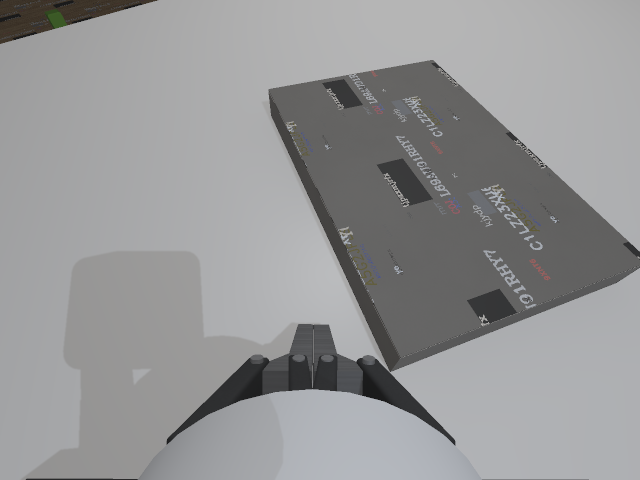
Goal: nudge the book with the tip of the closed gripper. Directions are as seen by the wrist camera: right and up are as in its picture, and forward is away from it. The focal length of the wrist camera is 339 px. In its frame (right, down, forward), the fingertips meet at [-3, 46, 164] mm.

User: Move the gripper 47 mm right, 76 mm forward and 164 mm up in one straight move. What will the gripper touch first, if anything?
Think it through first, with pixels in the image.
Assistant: Path of the gripper's tip: [313, 334] to [382, 72]
Height above the table: 9 mm to 43 mm
After 39 mm, a finger hits the book at [346, 253].
Answer: The book
